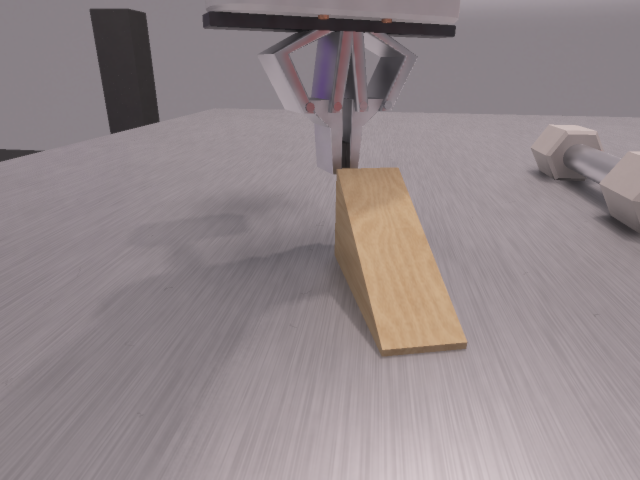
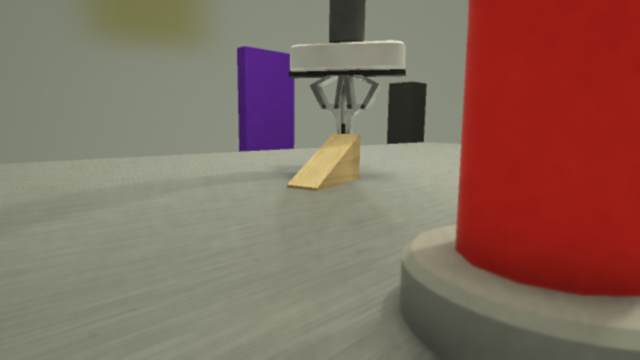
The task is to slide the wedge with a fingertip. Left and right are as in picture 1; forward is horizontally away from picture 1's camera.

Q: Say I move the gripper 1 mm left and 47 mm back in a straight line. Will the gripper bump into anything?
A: Yes
